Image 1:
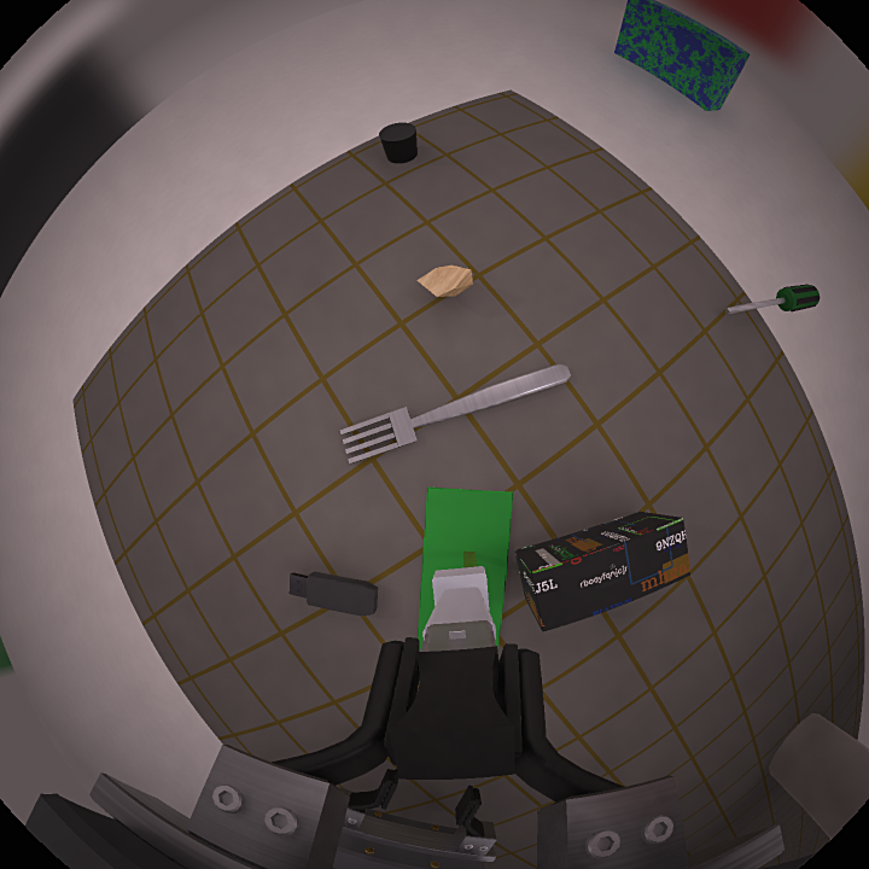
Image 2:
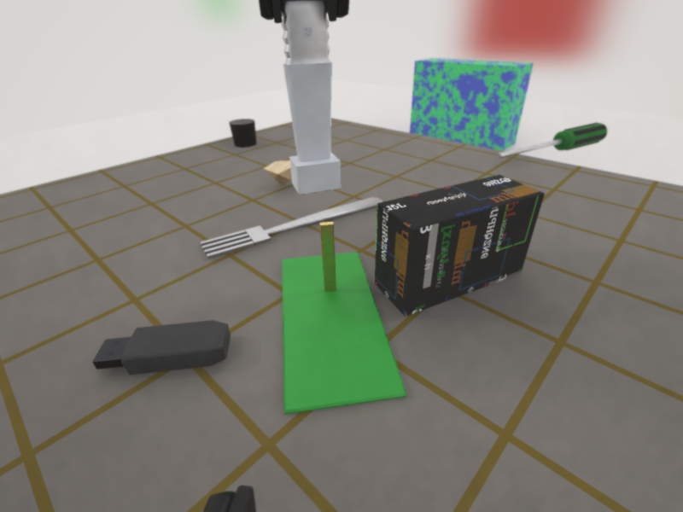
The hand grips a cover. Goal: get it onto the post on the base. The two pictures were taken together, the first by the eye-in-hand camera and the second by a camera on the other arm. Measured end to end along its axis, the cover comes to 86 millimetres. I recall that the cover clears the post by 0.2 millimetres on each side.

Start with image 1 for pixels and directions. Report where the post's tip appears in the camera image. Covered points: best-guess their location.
(470, 572)
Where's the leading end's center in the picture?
(461, 586)
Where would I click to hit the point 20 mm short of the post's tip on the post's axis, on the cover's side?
(471, 586)
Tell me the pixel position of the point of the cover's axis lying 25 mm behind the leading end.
(460, 609)
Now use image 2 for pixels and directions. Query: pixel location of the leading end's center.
(316, 186)
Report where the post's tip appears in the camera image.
(326, 223)
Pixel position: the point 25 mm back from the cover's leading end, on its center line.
(311, 121)
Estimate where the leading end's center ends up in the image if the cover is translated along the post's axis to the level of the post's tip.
(318, 225)
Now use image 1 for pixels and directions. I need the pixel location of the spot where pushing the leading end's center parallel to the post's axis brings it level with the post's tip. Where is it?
(461, 573)
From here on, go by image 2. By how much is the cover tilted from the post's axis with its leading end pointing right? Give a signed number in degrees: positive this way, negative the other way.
0
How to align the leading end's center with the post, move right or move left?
right
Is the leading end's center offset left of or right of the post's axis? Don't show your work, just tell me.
left
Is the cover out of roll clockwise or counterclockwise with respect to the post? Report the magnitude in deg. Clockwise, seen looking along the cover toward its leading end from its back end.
10° counterclockwise
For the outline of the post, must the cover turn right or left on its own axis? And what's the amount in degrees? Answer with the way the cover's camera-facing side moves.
10° left
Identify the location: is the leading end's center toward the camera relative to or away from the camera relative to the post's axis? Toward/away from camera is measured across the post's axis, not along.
toward
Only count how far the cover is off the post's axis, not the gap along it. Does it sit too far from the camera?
No.
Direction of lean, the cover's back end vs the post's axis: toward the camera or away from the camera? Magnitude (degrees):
2° away
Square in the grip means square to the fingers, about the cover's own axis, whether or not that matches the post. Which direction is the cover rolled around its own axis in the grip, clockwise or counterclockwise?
counterclockwise
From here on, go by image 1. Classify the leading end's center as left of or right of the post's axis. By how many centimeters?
0.36 cm left
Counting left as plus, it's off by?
3.6 mm
